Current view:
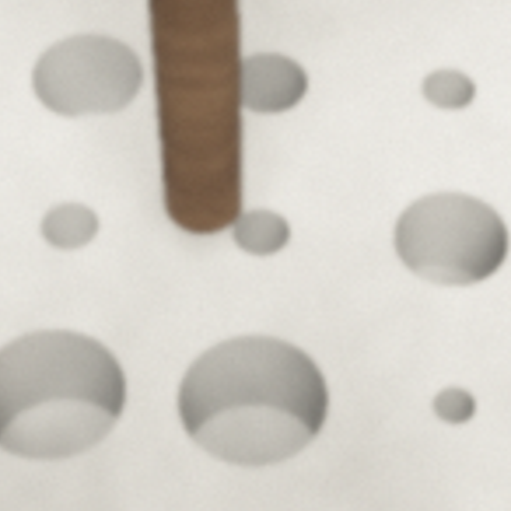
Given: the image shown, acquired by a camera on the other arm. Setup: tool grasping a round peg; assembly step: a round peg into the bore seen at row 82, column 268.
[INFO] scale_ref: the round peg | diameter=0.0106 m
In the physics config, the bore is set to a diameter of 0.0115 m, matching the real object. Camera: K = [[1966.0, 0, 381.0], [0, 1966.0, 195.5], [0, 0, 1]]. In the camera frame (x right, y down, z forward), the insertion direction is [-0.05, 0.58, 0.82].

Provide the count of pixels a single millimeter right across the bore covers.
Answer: 6.9
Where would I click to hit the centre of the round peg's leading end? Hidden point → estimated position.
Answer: x=203, y=204
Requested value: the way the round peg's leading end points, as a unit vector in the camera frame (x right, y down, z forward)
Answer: [-0.05, 0.53, 0.84]
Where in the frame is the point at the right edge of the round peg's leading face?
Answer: x=236, y=203
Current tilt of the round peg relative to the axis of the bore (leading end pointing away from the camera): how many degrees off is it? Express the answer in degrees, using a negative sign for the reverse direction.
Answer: 3
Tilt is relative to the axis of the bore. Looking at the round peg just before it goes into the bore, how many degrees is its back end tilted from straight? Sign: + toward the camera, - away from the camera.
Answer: +3°
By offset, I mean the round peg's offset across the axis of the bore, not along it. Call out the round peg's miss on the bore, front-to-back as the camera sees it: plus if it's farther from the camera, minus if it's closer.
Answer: -27.5 mm
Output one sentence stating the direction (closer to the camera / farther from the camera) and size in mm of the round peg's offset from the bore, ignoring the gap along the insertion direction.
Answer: The round peg is 27.5 mm closer to the camera.
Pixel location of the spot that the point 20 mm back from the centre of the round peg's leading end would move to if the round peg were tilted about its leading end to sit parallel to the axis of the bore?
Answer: x=200, y=112
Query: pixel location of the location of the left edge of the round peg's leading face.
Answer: x=170, y=204
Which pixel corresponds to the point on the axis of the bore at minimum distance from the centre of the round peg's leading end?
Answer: x=268, y=43
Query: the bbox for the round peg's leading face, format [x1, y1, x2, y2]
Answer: [170, 176, 236, 232]
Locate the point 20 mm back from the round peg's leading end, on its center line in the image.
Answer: x=199, y=118
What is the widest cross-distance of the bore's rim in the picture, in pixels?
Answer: 79
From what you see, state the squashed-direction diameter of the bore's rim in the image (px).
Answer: 62
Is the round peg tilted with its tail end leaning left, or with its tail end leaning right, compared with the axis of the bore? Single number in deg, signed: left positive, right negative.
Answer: 0
